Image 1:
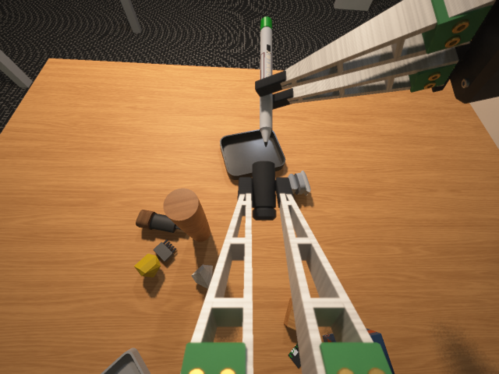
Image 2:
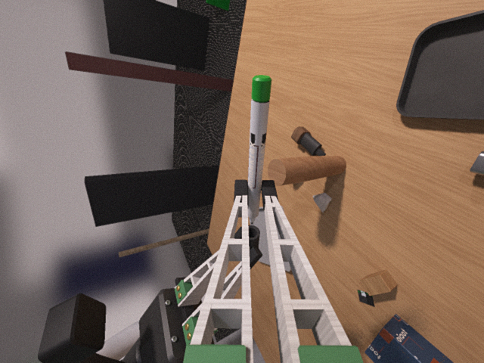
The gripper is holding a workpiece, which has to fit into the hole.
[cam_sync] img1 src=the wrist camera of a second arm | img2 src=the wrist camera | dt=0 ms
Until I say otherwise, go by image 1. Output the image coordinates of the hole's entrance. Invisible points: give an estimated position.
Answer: (263, 164)

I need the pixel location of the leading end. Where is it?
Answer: (265, 146)

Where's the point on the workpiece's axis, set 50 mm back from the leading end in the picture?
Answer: (266, 84)

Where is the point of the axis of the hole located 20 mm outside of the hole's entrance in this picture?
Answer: (263, 137)

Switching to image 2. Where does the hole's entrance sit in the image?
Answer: (251, 231)

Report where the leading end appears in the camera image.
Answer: (251, 223)

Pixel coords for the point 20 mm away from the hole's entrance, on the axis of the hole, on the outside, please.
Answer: (252, 216)

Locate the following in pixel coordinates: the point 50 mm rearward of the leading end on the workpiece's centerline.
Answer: (255, 175)

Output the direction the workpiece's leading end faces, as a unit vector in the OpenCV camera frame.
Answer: [-0.01, 0.78, 0.63]

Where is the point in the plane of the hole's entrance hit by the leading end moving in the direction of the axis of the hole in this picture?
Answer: (251, 233)

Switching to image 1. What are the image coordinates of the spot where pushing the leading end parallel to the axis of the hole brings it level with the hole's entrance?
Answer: (266, 164)

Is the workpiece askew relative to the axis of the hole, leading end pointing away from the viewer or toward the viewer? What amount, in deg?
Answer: away, 0.5°

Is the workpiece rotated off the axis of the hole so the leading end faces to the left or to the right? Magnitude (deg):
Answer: left, 1.2°

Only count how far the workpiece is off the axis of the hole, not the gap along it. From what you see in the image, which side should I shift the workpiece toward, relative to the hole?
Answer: The left

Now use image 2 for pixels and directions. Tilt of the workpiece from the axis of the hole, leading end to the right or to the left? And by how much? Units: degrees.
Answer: left, 0.1°
